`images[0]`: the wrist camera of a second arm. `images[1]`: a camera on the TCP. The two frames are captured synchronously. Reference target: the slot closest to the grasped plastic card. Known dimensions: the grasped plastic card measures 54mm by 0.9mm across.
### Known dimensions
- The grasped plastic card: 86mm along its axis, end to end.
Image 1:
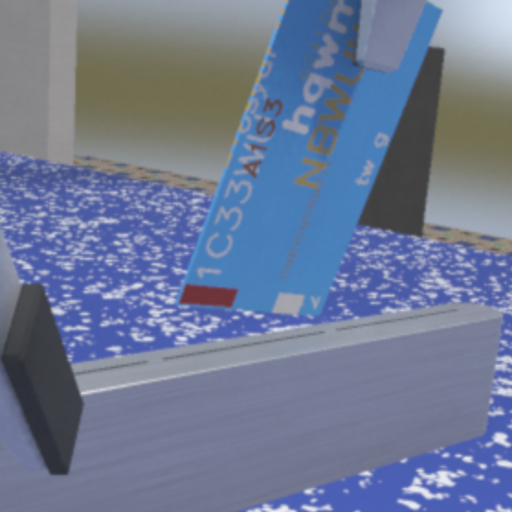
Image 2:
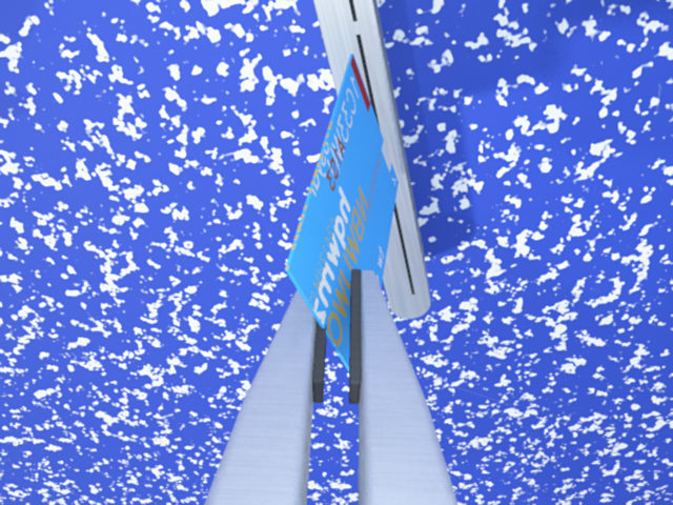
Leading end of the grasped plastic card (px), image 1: [252, 311]
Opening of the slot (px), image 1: [249, 344]
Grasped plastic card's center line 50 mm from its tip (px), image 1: [324, 123]
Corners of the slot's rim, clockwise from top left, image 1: [164, 357], [321, 331], [324, 333], [167, 359]
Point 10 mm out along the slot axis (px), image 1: [252, 306]
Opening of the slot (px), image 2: [374, 112]
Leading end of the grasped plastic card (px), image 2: [376, 123]
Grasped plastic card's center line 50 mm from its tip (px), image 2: [353, 231]
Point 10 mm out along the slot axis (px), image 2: [375, 123]
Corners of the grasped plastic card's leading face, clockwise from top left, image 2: [352, 57], [354, 57], [397, 178], [395, 179]
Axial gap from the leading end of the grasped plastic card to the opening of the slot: 8.6 mm
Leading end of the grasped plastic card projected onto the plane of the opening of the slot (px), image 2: [376, 113]
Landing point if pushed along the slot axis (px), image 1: [250, 343]
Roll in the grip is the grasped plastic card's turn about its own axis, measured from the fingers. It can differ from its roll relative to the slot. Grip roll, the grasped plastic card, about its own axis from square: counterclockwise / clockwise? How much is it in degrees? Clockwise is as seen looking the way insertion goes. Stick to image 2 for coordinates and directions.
Counterclockwise, 20.6°
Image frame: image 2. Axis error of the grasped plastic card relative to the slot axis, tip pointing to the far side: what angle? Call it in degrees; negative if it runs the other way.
-13.2
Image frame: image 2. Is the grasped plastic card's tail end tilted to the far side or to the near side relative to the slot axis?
Far side
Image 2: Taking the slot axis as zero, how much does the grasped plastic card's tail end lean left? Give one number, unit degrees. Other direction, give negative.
9.3
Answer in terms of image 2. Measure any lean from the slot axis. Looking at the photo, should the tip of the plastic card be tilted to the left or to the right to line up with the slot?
To the left.
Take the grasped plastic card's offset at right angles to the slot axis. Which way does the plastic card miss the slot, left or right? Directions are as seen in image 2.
right
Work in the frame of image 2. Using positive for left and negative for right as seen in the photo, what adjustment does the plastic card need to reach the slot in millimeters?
+0.6 mm
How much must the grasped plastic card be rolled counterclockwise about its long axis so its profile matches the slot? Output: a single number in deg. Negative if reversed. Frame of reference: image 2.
-4.6
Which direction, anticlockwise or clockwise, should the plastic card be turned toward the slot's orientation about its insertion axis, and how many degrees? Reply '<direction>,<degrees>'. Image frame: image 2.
clockwise,4.6
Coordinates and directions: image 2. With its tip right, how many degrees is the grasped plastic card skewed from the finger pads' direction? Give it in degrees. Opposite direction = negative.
8.6
